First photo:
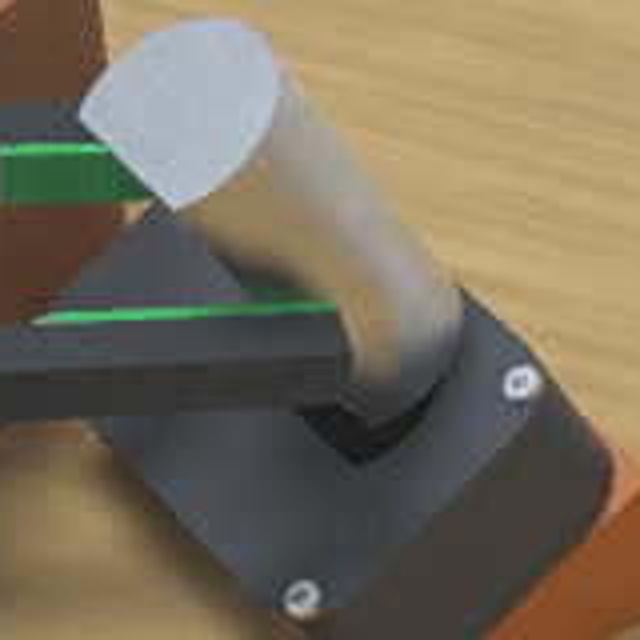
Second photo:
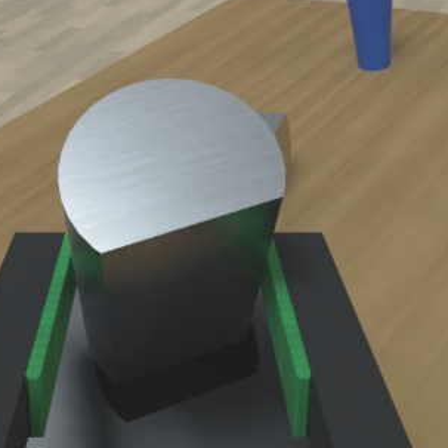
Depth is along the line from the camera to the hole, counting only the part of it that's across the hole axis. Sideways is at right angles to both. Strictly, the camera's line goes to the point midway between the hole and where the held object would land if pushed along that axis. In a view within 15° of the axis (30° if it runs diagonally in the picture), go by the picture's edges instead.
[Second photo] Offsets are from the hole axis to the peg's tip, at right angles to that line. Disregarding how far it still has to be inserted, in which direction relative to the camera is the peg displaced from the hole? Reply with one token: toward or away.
away
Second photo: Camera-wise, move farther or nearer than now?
Nearer
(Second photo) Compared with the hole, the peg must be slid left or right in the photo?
Right
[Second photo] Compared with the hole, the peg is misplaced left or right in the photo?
Left
